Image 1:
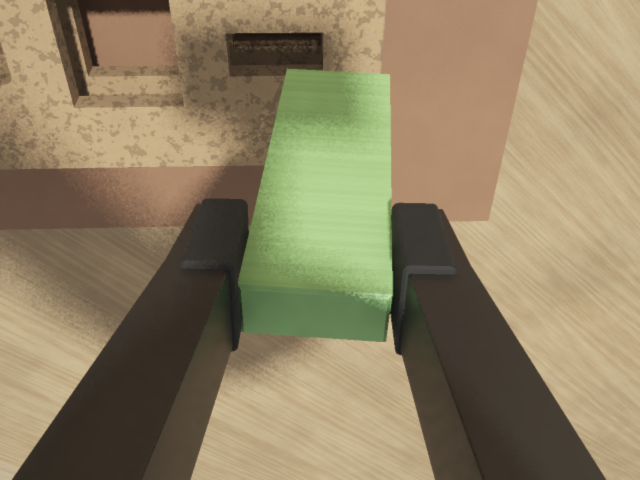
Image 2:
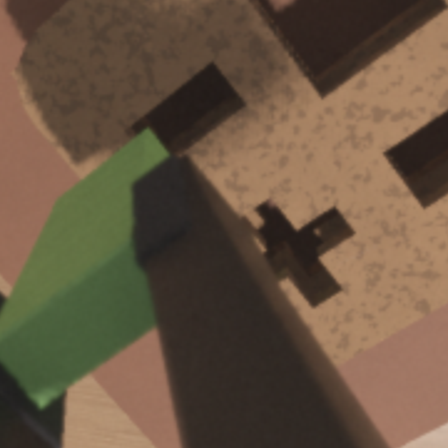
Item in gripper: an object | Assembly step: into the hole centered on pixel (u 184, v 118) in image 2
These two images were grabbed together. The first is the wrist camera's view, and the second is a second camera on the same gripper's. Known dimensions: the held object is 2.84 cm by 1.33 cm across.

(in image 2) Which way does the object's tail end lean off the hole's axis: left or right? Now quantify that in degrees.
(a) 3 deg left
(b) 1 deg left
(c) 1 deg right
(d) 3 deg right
d
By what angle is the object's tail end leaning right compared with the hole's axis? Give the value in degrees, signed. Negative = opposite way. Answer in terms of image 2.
3
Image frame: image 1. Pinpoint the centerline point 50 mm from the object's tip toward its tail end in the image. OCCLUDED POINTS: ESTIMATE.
(326,200)
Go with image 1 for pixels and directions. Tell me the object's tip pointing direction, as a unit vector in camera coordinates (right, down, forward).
[0.07, -0.66, 0.75]
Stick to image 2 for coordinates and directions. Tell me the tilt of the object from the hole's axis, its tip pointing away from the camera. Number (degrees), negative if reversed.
5
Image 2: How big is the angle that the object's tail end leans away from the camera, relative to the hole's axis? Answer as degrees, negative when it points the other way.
-5
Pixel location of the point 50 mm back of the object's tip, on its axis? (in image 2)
(102,250)
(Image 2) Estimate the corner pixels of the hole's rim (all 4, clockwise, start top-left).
(124,131), (212,60), (246,104), (157,172)
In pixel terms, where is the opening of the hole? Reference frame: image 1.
(275,54)
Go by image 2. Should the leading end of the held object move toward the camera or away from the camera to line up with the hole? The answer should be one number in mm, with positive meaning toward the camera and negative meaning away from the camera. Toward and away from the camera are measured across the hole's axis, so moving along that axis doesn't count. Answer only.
15.4
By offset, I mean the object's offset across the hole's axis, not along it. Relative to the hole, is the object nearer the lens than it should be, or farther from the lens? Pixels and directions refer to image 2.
Farther
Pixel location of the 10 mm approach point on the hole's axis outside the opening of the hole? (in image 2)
(181,127)
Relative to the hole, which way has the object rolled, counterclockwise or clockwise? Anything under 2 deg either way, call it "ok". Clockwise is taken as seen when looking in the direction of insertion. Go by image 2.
ok
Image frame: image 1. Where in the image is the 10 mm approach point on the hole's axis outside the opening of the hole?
(275,70)
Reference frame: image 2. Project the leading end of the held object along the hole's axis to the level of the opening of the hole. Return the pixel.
(131,157)
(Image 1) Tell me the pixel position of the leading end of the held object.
(337,91)
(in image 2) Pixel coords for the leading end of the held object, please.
(119,184)
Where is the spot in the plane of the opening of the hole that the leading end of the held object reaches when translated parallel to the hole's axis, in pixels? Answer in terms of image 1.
(333,55)
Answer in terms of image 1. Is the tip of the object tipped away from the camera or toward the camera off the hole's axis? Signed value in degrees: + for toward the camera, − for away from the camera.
0
